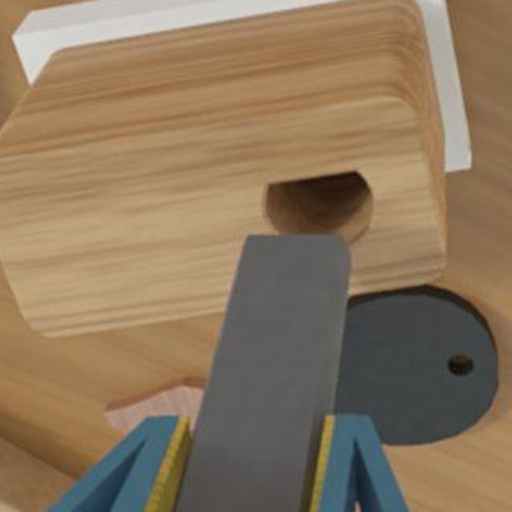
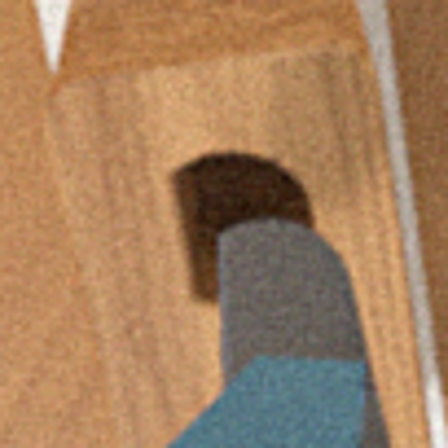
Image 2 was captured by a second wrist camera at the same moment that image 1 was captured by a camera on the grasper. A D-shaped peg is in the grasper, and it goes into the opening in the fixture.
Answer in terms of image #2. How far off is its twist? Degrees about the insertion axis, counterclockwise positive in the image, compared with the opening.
-10

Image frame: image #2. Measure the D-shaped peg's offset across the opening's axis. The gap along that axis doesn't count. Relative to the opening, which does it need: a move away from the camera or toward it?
toward

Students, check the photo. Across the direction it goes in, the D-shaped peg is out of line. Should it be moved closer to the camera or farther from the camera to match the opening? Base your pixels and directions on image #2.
Closer

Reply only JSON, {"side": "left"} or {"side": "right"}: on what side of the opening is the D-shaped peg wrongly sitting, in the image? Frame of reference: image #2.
{"side": "right"}

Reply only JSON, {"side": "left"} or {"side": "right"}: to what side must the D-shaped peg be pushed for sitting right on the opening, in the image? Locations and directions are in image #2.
{"side": "left"}
